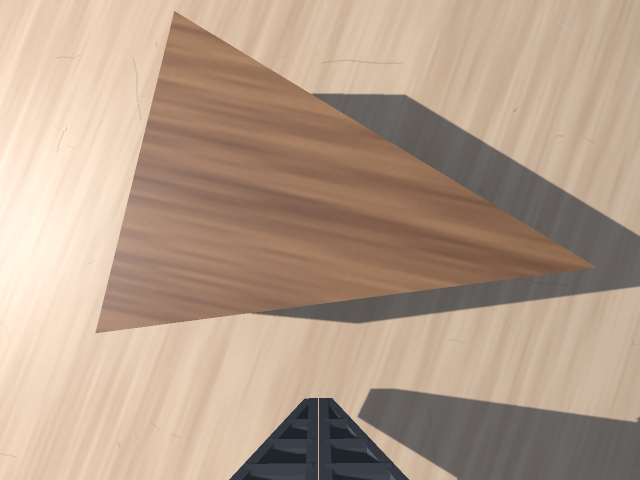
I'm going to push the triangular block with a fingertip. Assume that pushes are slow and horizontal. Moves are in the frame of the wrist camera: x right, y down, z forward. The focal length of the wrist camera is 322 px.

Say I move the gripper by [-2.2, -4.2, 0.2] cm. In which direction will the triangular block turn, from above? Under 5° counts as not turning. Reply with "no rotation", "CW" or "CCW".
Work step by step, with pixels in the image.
The push goes from [318, 412] to [234, 250].
In the image, it goes mostly up.
The center of mass is at [294, 212].
The push's line passes left of the center of mass.
Pushing up, left of the center of mass, turns it clockwise.
Answer: CW
